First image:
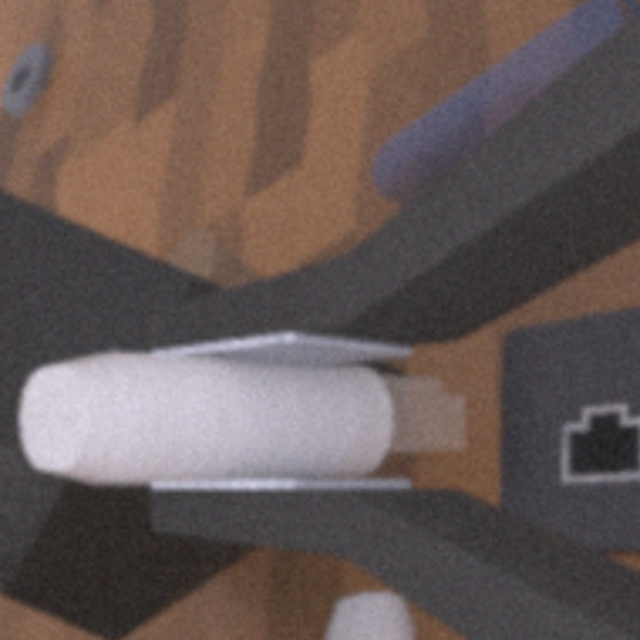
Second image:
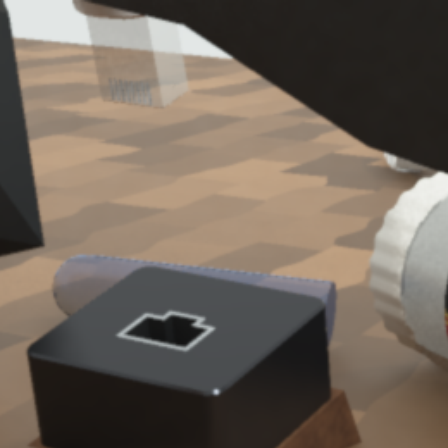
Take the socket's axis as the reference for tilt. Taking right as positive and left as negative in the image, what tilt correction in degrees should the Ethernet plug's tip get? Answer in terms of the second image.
-4°

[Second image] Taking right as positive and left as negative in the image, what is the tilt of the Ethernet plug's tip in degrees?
4°

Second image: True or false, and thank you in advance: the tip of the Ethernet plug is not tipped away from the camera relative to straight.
False

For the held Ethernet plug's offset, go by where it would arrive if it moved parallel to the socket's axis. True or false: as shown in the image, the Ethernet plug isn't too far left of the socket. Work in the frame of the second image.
True

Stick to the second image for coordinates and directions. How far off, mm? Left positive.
-1.1 mm
